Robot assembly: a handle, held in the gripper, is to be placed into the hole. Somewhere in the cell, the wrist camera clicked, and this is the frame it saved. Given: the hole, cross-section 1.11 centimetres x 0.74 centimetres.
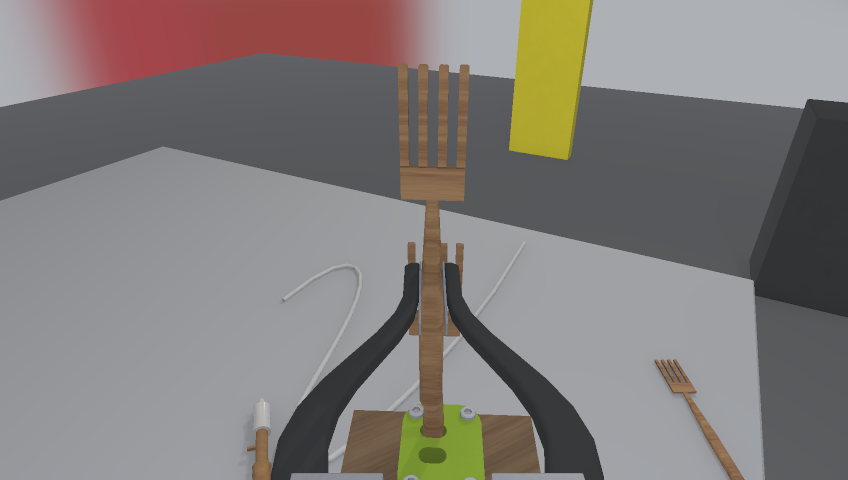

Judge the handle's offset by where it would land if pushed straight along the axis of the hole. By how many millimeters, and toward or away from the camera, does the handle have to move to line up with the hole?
2.6 mm toward the camera.

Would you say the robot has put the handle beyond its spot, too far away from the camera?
Yes

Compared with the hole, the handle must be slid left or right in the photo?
Right

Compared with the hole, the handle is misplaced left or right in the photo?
Left

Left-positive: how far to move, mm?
-0.9 mm
